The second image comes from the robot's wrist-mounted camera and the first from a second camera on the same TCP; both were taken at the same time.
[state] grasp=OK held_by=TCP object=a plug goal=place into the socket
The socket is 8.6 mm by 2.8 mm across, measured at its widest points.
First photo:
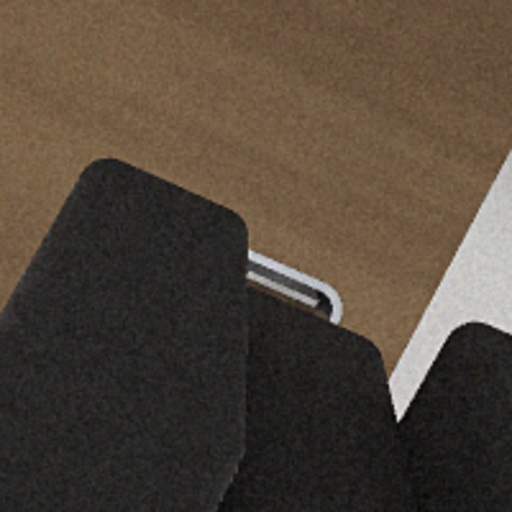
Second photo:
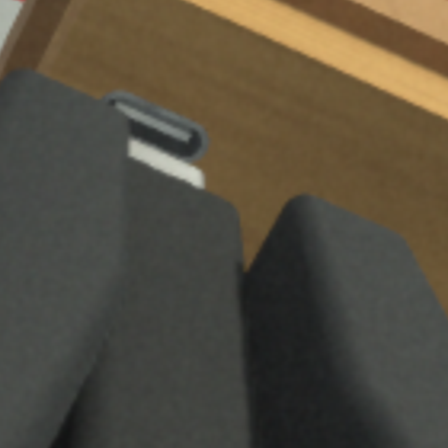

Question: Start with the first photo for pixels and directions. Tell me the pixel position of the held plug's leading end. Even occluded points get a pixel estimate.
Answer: (267, 306)
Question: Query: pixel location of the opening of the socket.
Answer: (269, 291)
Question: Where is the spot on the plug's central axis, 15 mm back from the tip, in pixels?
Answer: (279, 434)
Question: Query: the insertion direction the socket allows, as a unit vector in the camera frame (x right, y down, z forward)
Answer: [0.00, -0.19, 0.98]
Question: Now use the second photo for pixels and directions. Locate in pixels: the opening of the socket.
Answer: (152, 127)
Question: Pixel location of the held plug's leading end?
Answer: (155, 163)
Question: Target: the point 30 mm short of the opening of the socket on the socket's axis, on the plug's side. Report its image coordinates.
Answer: (147, 387)
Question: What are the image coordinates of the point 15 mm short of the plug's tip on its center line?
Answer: (153, 282)
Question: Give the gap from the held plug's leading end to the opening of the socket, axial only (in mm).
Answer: 4.1
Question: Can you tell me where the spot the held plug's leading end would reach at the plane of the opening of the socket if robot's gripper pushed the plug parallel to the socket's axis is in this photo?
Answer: (155, 137)
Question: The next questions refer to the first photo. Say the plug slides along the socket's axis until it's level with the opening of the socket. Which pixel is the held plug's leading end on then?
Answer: (265, 277)
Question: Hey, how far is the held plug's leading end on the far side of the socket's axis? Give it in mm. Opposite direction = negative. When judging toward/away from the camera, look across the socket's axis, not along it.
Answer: -0.9
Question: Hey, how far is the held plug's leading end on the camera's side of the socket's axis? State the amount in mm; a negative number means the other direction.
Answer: 0.9
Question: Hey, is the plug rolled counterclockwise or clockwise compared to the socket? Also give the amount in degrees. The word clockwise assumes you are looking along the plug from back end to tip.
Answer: 0.1° clockwise
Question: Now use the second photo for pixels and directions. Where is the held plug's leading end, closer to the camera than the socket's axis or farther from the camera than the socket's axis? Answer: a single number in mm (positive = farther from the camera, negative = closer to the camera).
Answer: 0.9
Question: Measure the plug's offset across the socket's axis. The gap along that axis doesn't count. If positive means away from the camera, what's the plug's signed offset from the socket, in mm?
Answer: +0.9 mm
